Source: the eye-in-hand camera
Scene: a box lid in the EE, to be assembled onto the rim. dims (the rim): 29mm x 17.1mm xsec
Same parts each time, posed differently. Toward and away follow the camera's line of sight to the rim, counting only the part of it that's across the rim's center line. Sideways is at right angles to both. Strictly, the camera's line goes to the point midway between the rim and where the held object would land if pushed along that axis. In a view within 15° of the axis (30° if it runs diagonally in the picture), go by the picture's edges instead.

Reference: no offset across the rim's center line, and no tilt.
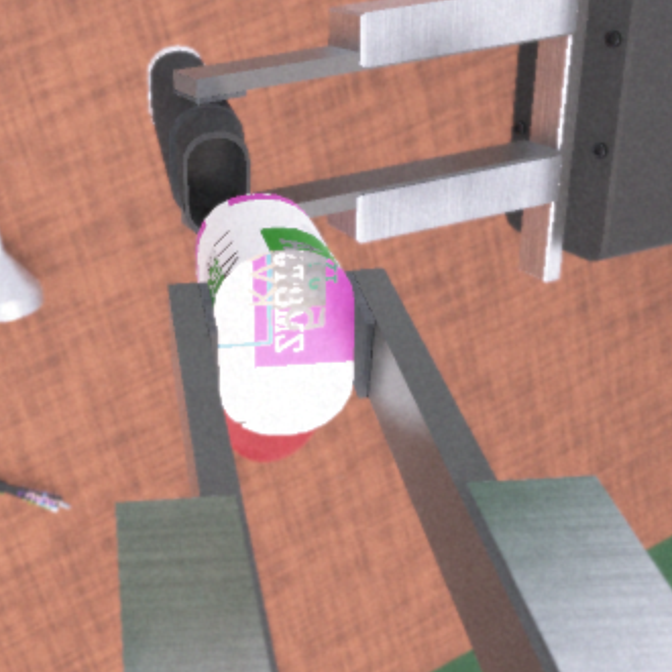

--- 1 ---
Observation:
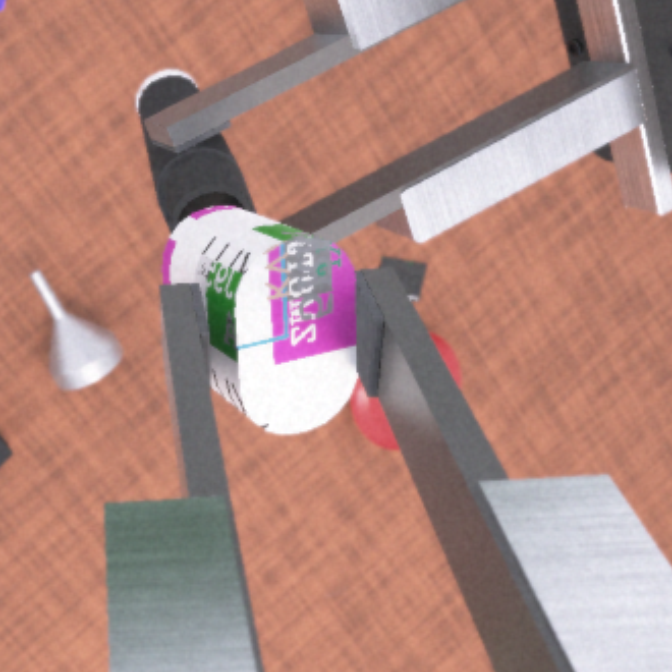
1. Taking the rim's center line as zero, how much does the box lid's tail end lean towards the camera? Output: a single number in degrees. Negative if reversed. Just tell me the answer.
+1

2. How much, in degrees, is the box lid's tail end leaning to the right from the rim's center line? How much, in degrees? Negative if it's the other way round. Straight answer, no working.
+21

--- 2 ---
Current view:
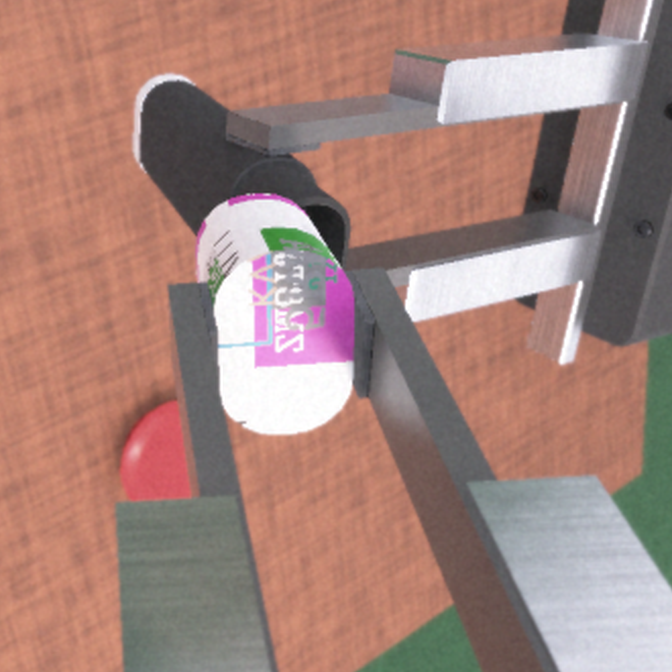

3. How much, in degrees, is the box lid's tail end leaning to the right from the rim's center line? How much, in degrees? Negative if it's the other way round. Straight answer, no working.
-7
